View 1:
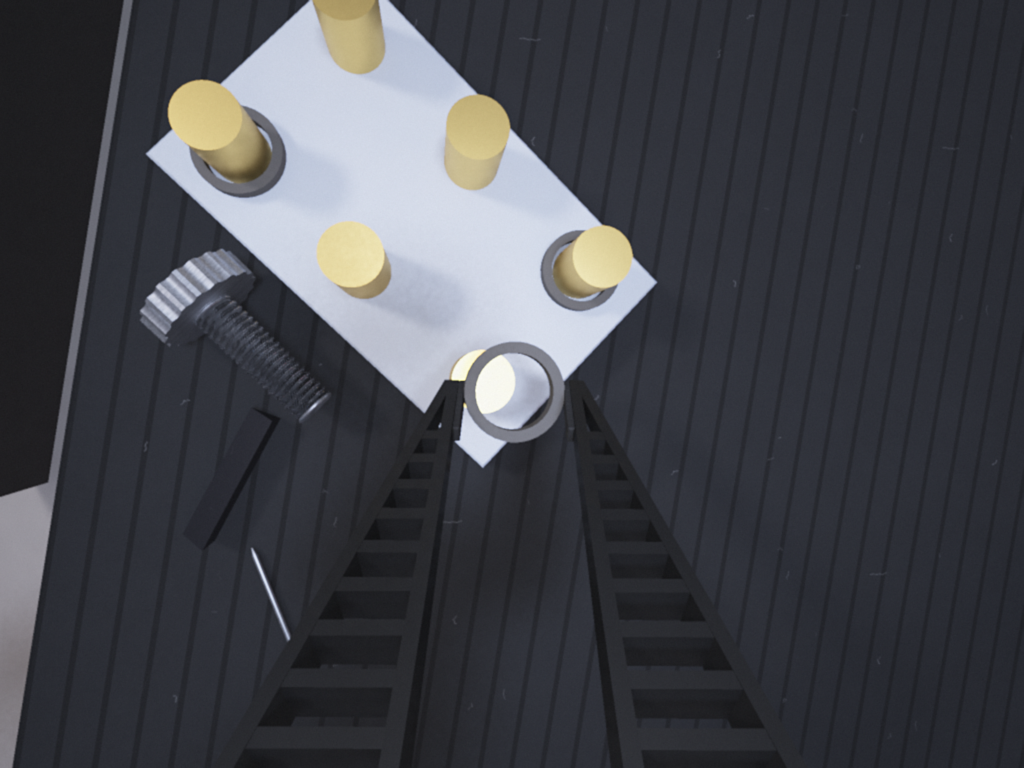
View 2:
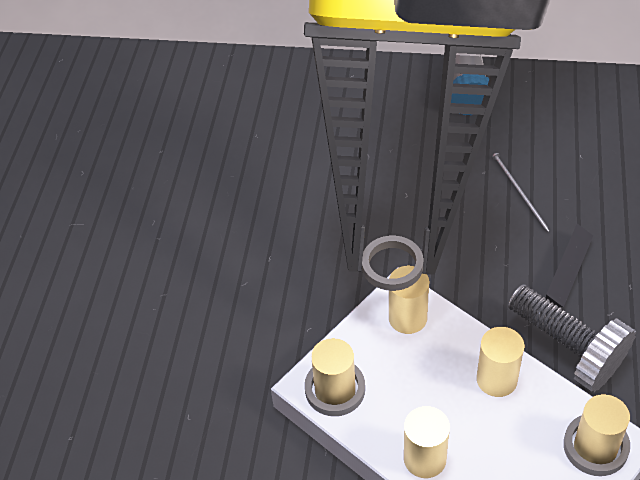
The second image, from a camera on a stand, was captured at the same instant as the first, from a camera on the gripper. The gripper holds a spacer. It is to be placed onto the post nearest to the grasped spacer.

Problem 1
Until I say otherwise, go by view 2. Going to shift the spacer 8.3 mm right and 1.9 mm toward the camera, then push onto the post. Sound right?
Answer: Yes. It's already straight, so go ahead.
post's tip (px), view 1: (483, 381)
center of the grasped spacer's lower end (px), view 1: (512, 391)
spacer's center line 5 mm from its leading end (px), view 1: (514, 391)
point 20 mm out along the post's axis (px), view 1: (489, 383)
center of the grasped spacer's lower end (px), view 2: (392, 266)
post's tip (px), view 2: (408, 281)
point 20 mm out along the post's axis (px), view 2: (409, 257)
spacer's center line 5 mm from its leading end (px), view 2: (392, 260)
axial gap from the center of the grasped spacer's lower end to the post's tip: 10.1 mm
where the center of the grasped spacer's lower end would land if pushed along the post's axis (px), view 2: (392, 278)
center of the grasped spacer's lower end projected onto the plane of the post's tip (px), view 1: (508, 389)
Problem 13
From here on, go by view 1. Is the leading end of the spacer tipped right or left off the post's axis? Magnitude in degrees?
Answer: 0 deg
